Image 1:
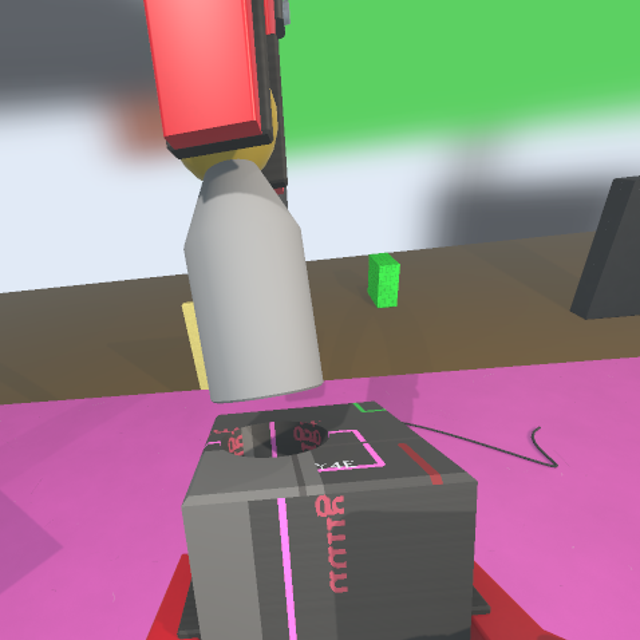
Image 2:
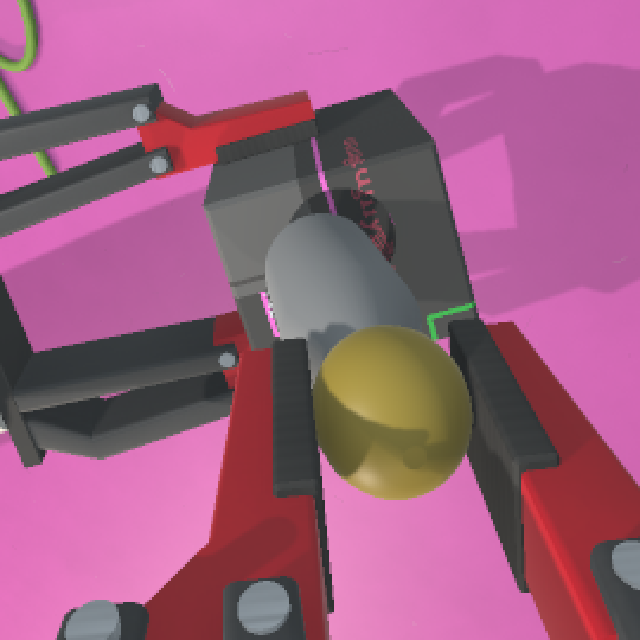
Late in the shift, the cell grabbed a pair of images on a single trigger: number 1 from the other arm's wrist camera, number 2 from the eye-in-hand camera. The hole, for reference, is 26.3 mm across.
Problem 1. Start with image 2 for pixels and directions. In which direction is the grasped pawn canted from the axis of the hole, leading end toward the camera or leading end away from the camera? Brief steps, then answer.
If it were straight, the grasped pawn would be seen about 27° from end-on
It's seen about 23° from end-on
Its back end leans 27 - 23 = 4° toward the camera, so its leading end points away from the camera
So: Away
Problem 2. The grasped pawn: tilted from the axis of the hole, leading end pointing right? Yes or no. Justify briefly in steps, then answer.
Leading end at (320, 267)
50 mm back along its center line: (379, 387)
If it were straight, that would be at (344, 421)
The difference has a component of 41.0 px right
At about 6.75 px/mm, that's 41.0 / 6.75 = 6.1 mm
Its back end leans asin(6.1 / 50) = 7° that way, so its leading end points left
So: No
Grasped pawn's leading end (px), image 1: (267, 393)
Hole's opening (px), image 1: (274, 437)
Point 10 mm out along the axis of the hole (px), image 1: (270, 396)
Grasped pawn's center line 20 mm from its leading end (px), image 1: (252, 301)
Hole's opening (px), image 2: (341, 240)
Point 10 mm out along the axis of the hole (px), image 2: (345, 259)
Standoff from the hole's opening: 12.2 mm
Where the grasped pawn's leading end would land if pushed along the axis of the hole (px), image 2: (317, 243)
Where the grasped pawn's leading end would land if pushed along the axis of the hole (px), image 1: (271, 445)
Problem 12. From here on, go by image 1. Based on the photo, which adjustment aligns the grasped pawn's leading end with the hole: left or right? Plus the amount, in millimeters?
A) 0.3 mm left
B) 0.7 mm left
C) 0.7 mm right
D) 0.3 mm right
C
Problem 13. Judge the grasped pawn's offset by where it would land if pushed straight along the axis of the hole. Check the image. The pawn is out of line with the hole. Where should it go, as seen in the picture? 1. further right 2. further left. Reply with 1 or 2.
1
